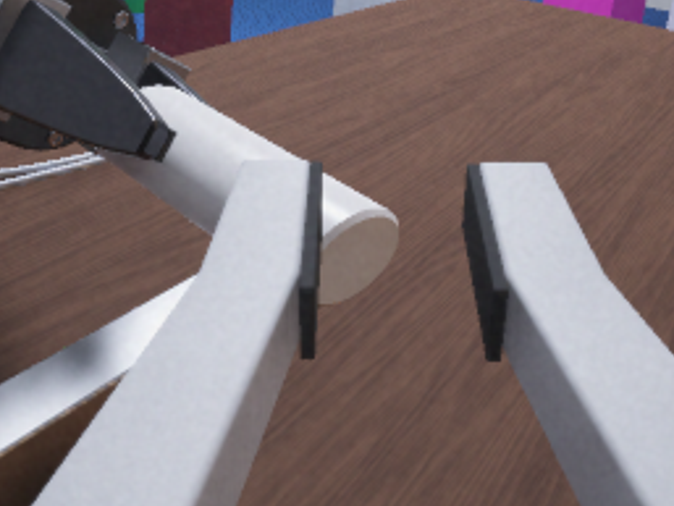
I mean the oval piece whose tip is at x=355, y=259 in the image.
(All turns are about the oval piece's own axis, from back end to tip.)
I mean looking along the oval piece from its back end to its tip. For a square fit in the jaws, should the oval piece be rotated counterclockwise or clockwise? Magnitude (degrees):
30° counterclockwise
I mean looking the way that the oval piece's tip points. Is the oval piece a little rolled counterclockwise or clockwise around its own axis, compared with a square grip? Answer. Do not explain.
Clockwise
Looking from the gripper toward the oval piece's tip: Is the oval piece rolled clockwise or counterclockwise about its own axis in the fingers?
Clockwise
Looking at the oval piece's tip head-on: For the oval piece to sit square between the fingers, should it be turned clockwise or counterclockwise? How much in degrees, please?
30° clockwise
